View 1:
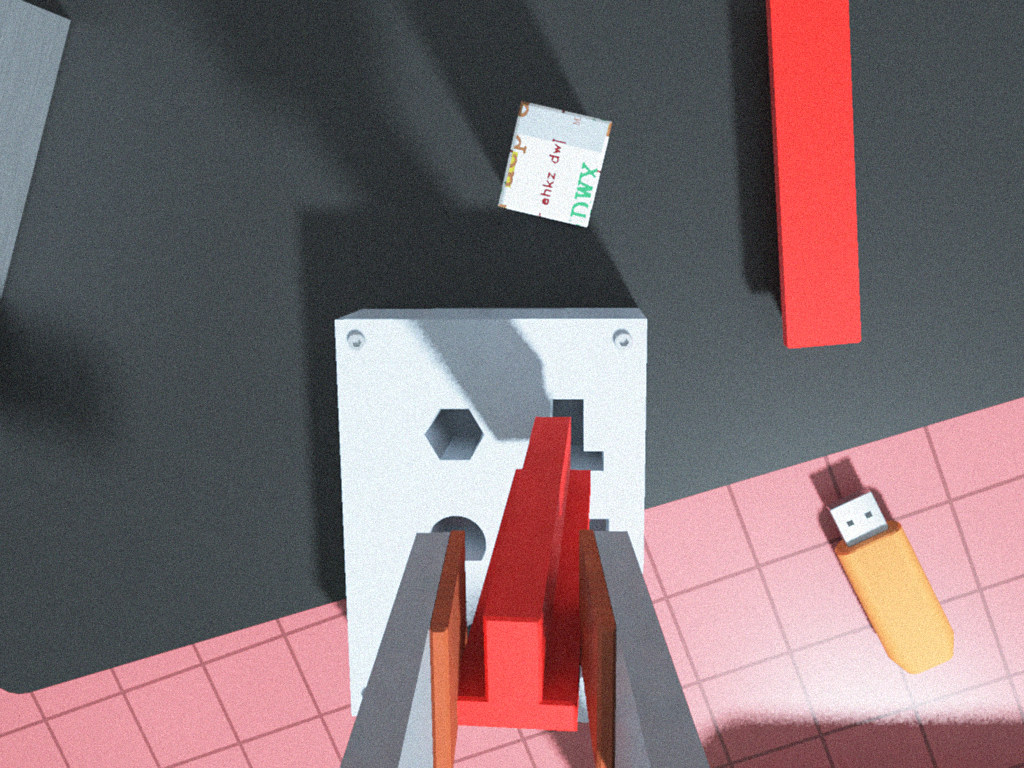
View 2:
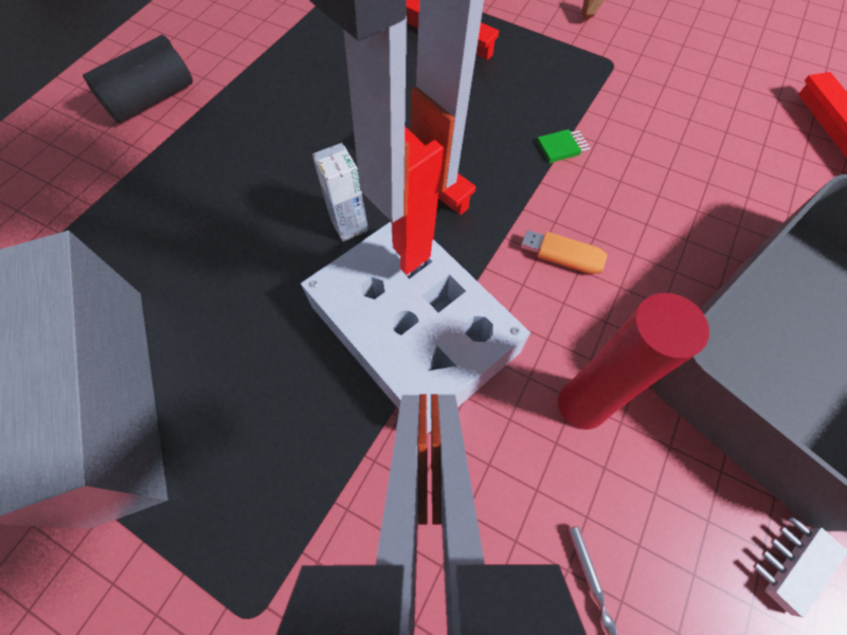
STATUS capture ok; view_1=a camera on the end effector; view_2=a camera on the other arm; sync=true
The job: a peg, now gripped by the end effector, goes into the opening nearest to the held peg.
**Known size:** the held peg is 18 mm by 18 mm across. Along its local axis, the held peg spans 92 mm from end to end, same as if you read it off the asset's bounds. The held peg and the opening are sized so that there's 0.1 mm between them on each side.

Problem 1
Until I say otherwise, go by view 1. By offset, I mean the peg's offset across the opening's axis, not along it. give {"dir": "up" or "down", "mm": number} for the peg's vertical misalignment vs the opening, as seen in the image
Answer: {"dir": "down", "mm": 1.8}
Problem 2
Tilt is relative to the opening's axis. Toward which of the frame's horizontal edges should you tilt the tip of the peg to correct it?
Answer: Toward the bottom edge
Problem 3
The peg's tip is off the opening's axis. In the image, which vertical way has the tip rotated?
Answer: Up
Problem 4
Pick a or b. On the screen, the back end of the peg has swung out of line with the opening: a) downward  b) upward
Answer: a
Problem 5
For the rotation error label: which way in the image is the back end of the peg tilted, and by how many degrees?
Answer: Left, 2°
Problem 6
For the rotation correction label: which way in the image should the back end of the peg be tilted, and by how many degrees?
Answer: Right, 2°
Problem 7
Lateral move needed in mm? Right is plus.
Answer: 3.1 mm
